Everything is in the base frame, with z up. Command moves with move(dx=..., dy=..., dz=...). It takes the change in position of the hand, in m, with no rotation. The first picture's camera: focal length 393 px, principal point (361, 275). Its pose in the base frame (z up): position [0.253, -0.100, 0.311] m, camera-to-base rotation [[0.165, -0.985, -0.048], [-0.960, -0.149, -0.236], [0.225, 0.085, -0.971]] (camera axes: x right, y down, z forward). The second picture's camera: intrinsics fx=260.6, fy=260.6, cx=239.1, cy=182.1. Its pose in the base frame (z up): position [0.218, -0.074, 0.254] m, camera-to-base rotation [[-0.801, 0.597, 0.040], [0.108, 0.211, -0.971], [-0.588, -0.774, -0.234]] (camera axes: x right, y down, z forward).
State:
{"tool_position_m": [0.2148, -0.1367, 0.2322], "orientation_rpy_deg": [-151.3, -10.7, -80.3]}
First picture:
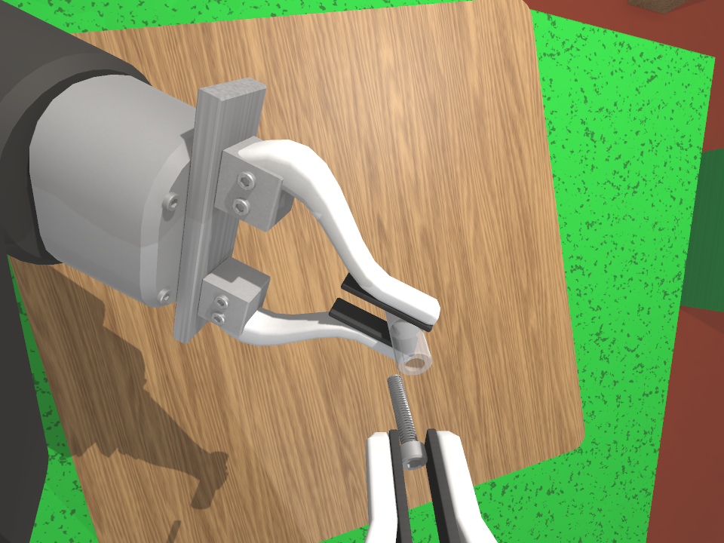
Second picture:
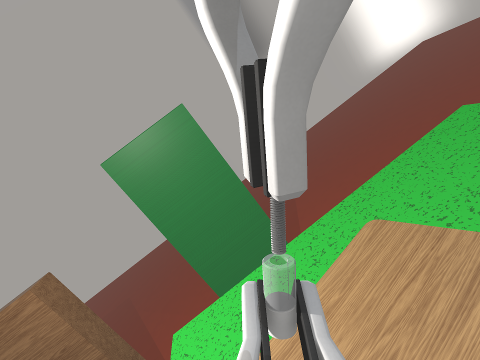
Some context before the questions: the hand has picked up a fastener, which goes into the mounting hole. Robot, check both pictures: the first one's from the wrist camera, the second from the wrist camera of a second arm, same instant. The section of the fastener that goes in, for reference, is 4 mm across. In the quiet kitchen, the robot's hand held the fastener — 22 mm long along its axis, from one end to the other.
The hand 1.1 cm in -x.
move(dx=-0.0110, dy=0.0000, dz=0.0000)
